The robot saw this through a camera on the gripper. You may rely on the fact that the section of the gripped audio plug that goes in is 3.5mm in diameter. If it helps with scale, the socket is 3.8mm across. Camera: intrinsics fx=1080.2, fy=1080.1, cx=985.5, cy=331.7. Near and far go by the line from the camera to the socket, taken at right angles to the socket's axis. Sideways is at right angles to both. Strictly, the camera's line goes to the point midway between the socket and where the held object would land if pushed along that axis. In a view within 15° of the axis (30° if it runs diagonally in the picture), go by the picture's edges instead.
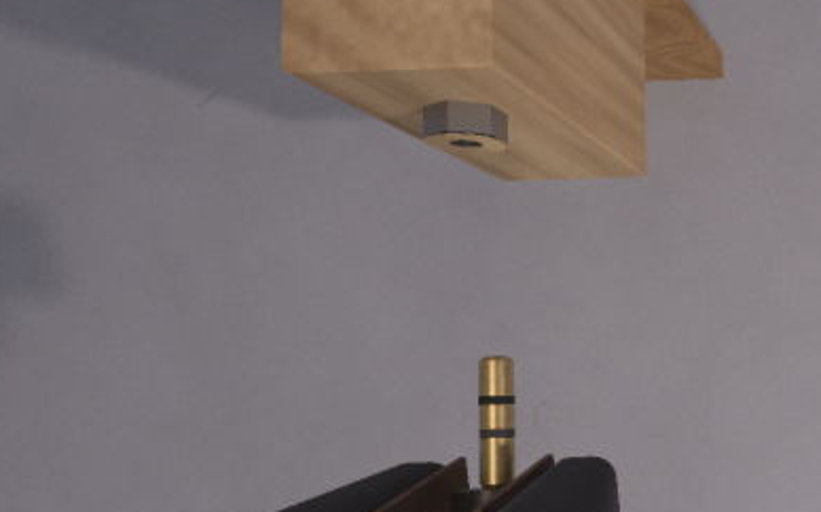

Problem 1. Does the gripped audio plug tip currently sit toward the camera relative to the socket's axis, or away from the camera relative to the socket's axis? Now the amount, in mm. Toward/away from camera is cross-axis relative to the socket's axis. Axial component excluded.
Toward, 21.3 mm
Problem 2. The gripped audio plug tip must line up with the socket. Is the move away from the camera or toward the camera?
Away
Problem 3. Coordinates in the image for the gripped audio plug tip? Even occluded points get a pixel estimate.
(496, 356)
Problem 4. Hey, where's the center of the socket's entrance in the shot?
(466, 143)
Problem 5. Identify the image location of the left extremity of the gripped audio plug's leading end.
(483, 356)
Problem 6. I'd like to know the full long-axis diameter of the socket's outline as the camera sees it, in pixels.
34 px
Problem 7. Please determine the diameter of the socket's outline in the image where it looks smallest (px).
7 px
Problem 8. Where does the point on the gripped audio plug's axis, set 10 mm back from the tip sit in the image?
(497, 450)
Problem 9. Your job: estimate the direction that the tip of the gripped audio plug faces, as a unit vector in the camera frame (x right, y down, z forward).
[-0.04, -1.00, 0.08]
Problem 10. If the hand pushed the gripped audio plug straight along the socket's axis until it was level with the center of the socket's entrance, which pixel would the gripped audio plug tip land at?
(496, 98)
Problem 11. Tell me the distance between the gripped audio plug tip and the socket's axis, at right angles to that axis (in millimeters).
21.5 mm
